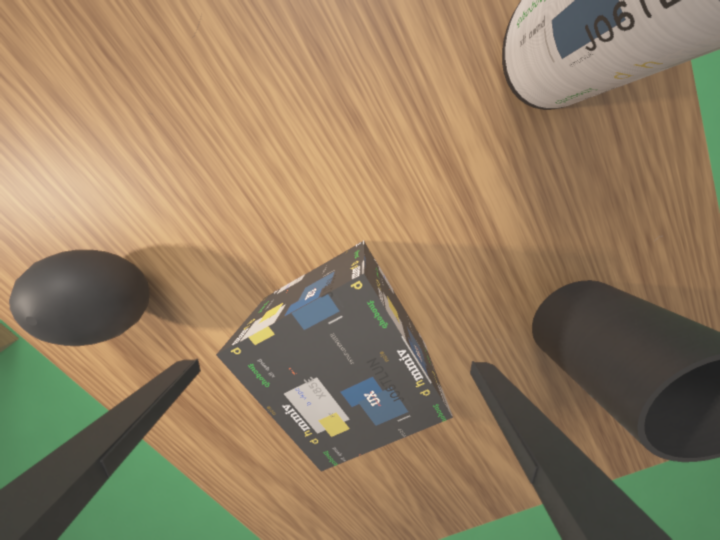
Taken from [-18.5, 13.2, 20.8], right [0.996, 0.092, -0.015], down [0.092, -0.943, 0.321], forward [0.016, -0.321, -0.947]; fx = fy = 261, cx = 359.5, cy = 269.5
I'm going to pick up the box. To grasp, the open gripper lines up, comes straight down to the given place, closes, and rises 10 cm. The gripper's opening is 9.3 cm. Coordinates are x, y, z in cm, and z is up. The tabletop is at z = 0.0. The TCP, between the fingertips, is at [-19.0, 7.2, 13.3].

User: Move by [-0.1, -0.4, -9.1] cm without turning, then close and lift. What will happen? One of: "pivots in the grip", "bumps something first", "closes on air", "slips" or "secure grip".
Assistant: slips

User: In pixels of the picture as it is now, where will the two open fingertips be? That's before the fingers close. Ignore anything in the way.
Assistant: [278, 281] and [415, 281]

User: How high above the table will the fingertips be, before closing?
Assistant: 4.3 cm

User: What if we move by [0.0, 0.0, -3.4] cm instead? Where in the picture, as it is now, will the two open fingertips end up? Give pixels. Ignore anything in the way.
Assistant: [243, 316] and [442, 317]

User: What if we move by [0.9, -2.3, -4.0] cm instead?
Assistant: [268, 352] and [448, 354]

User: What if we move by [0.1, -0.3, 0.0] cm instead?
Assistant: [202, 371] and [470, 373]
